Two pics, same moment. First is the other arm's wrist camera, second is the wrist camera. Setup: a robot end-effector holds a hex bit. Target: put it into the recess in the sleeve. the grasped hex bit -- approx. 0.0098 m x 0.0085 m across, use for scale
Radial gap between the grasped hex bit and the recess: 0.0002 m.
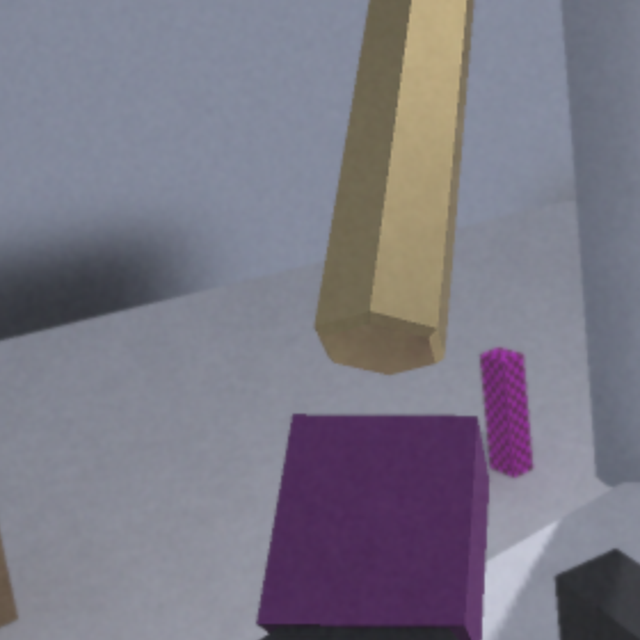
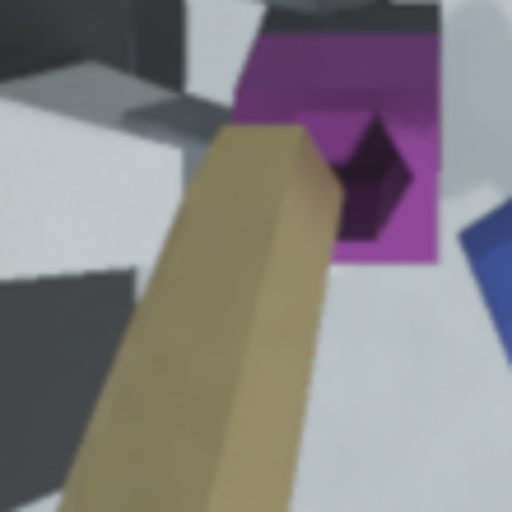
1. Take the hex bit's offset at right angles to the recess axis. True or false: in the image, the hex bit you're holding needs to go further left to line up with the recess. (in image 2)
False

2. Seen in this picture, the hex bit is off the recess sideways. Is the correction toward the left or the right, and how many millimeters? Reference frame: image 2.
Toward the right, 4 mm

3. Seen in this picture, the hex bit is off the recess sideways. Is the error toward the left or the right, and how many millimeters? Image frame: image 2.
Toward the left, 4 mm
